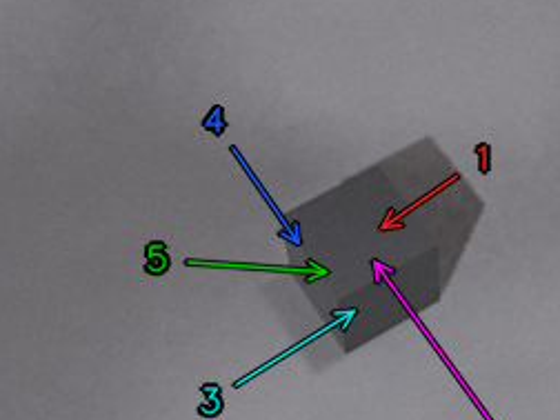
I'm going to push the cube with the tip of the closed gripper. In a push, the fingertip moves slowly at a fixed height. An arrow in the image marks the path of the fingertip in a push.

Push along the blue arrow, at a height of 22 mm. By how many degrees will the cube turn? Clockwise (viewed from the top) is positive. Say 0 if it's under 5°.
-20
